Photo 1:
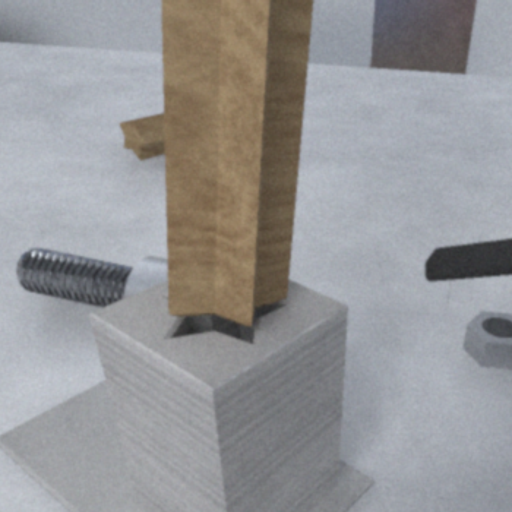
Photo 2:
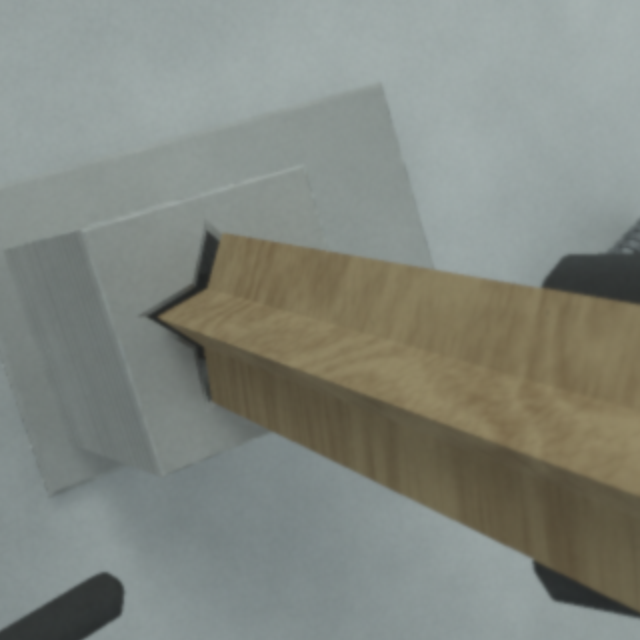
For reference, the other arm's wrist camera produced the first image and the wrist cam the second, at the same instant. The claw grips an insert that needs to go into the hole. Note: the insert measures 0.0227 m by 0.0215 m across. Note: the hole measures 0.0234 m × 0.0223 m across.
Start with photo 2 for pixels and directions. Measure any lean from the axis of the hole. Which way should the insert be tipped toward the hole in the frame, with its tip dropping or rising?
dropping

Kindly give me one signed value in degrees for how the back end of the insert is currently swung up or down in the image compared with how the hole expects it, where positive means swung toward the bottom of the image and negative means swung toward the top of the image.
+7°

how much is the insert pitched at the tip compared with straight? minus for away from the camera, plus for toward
+2°
